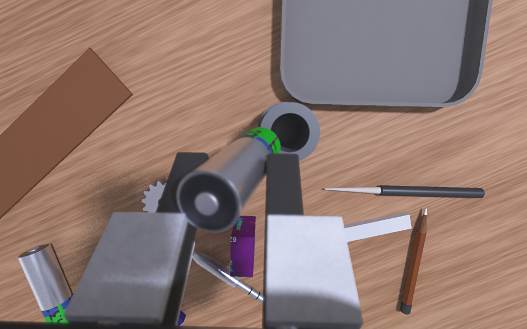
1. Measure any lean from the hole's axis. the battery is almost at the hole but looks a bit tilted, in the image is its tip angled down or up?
its tip is angled up.
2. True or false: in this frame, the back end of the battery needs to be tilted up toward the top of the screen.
True
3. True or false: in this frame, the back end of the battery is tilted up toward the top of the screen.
False
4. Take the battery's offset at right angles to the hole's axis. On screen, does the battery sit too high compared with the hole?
No
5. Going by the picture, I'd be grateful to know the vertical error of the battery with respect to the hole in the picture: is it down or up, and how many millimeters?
Down, 6.8 mm
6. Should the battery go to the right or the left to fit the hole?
It should go to the right.
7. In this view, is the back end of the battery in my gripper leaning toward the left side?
Yes
